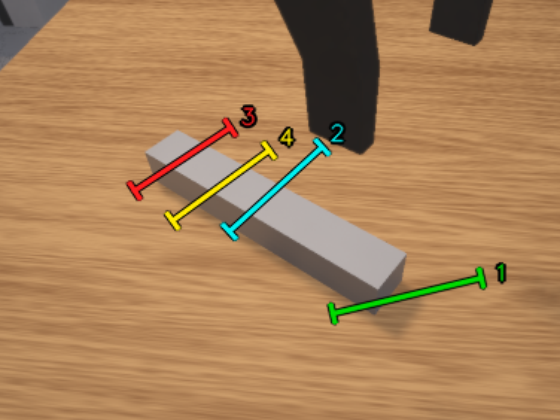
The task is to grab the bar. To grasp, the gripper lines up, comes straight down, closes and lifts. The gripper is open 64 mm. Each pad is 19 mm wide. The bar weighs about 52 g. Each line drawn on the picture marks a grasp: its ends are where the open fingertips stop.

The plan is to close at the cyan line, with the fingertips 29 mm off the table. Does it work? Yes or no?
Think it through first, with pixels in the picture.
Open fingertips: (229, 231) and (322, 147)
Way in: clear.
Between the pads: nothing. They close 9 mm short of it.
Answer: No
